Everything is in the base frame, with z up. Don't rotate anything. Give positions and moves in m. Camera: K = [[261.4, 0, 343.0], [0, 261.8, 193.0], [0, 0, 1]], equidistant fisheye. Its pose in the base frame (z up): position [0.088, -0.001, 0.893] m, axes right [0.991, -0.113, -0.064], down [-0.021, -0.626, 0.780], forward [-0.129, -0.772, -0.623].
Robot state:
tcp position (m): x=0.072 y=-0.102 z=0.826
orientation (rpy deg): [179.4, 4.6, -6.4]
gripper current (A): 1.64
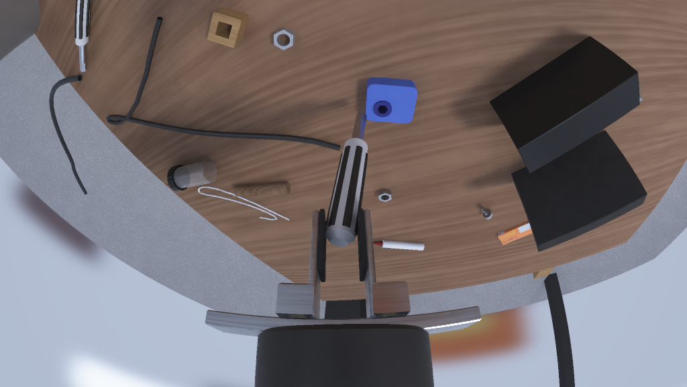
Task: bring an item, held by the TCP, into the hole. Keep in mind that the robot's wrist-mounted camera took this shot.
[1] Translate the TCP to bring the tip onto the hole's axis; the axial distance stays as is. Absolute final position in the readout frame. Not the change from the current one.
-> x=0.087 y=-0.103 z=0.826
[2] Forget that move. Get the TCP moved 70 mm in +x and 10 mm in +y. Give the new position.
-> x=0.142 y=-0.092 z=0.826
